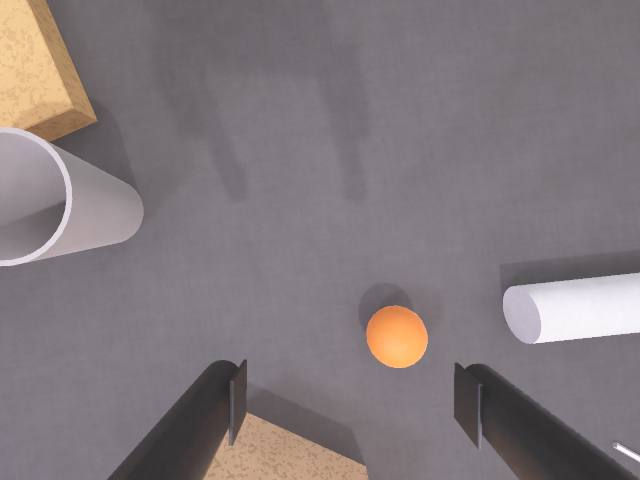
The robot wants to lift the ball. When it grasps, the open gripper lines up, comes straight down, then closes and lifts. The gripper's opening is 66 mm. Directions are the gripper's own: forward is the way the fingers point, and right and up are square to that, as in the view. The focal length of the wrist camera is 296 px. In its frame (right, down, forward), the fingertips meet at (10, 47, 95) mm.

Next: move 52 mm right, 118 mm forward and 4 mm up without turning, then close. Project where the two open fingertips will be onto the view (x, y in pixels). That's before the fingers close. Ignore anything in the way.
(360, 301) and (452, 302)

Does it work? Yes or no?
No

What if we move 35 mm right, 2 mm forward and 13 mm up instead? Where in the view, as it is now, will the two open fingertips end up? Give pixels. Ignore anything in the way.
(357, 345) and (559, 348)

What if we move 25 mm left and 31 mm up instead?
(170, 288) and (377, 291)

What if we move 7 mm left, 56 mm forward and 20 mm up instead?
(261, 292) and (391, 294)

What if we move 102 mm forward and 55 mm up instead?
(286, 227) and (385, 229)
